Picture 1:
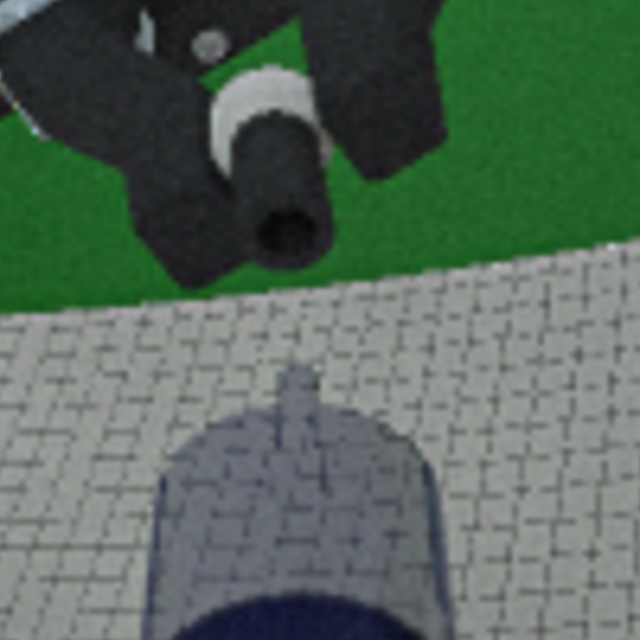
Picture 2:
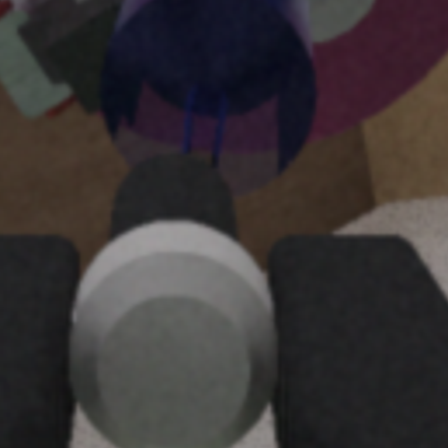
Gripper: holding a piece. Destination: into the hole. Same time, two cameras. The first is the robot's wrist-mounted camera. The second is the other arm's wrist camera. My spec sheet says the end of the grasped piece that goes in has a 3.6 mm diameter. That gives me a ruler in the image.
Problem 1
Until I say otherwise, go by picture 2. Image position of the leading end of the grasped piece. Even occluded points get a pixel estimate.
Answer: (199, 164)
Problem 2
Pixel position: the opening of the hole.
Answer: (173, 215)
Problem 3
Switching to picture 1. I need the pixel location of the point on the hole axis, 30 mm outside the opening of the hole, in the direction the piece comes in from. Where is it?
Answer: (316, 429)
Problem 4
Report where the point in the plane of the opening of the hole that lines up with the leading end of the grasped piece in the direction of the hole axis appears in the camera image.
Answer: (281, 262)
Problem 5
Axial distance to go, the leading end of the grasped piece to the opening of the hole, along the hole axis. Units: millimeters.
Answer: 18.3 mm
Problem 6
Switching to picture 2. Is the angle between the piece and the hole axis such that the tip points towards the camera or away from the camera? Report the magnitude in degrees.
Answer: away, 2.6°
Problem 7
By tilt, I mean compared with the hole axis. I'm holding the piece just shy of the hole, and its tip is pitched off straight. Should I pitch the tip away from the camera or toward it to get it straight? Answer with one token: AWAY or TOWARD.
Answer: TOWARD
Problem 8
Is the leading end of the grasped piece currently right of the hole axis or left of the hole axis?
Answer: right
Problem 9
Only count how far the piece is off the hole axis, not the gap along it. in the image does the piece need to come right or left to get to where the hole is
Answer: left
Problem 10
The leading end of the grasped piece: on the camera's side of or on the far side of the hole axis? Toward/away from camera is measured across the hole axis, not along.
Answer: far side
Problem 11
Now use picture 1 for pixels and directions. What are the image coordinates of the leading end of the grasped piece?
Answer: (297, 377)
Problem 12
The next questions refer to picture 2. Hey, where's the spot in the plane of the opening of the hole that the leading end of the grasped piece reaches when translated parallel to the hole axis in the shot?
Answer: (204, 249)
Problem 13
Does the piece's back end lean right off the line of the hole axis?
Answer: yes
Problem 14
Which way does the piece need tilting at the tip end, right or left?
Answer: Right
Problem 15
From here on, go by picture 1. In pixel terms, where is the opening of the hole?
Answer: (286, 232)
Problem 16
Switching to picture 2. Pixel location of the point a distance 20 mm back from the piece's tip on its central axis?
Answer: (208, 86)
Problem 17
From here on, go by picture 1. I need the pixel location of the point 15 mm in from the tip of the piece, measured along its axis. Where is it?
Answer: (298, 487)
